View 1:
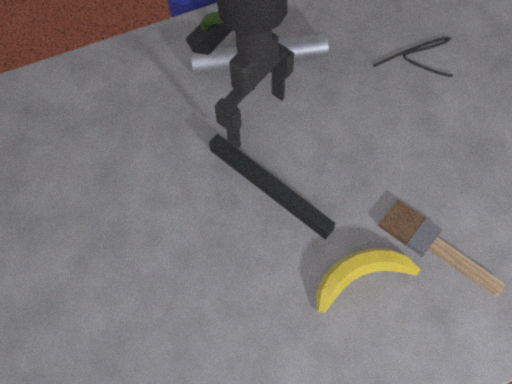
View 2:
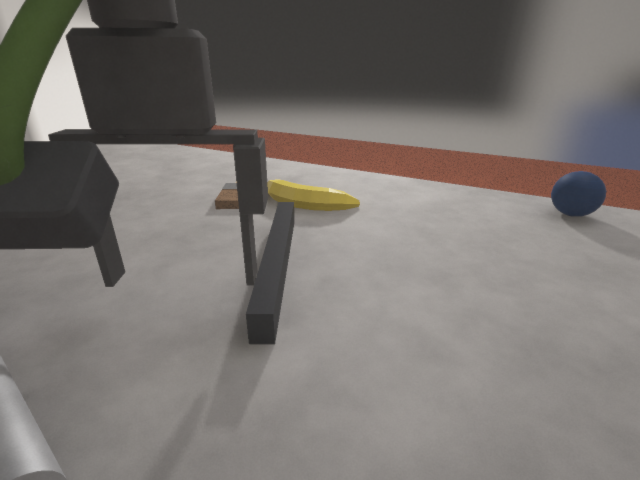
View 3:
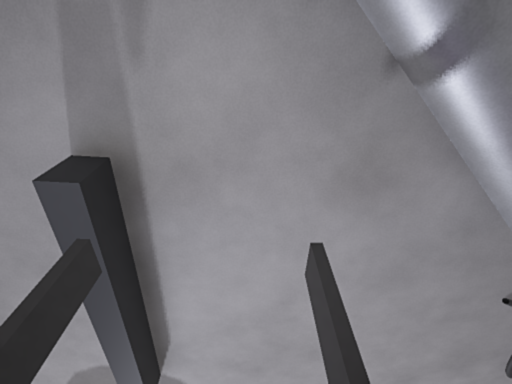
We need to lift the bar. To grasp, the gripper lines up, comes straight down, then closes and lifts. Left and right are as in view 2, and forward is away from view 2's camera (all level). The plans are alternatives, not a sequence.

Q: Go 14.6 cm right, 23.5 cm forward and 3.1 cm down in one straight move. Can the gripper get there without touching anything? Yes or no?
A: No

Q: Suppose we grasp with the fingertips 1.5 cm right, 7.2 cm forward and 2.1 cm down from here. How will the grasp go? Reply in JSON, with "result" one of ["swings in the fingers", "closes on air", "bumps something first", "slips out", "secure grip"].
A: {"result": "bumps something first"}

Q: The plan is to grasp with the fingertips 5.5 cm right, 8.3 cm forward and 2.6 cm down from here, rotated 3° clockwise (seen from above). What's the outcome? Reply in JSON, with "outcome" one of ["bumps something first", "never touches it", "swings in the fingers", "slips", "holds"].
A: {"outcome": "holds"}

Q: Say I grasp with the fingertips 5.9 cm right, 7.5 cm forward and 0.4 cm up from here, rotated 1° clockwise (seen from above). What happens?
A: The fingers miss it, and close on air.

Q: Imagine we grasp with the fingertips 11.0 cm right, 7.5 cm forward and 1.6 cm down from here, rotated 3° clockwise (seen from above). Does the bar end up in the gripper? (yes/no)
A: no

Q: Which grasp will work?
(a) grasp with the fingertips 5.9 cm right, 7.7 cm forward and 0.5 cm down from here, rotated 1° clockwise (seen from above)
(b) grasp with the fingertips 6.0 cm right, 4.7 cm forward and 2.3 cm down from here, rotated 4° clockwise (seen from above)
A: (b)
